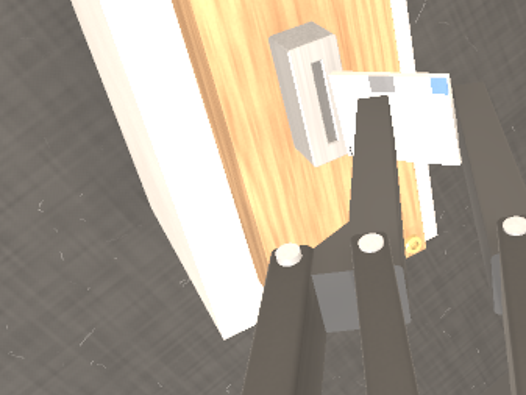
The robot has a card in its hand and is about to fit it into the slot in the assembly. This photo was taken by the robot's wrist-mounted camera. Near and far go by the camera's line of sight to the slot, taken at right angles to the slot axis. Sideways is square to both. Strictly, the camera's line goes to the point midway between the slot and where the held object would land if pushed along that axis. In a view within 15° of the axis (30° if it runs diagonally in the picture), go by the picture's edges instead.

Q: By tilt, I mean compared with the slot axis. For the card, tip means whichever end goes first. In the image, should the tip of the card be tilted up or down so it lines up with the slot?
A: up
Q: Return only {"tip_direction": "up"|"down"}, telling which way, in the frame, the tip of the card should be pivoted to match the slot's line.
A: {"tip_direction": "up"}
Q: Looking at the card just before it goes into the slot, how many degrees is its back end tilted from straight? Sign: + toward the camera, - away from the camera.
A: -19°
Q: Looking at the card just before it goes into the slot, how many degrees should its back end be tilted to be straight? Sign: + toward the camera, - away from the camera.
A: +19°
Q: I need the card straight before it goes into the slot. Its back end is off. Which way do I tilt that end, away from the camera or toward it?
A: Toward the camera.
